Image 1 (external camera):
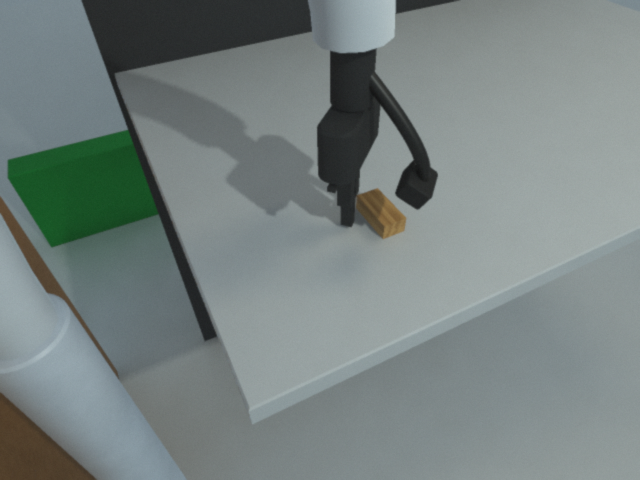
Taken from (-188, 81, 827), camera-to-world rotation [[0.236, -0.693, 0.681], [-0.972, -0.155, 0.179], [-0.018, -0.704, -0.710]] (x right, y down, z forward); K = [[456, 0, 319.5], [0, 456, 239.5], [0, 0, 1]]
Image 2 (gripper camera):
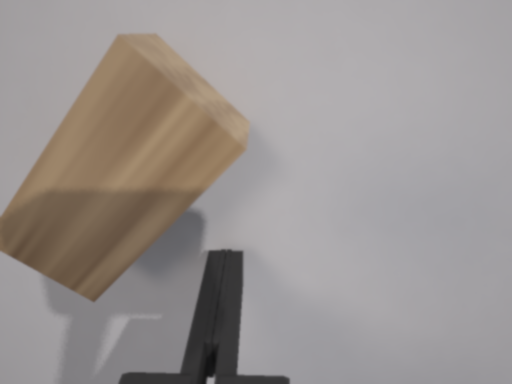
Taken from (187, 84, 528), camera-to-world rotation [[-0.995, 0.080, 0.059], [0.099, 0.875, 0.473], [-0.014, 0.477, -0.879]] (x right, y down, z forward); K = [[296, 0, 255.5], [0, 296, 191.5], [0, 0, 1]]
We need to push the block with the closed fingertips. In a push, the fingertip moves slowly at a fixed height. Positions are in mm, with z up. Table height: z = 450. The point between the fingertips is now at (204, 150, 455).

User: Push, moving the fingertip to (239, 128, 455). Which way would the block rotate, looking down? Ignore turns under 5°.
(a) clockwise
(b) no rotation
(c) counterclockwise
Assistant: a

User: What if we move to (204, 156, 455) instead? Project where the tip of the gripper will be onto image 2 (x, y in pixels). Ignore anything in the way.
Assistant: (229, 279)

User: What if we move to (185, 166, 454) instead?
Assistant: (286, 297)
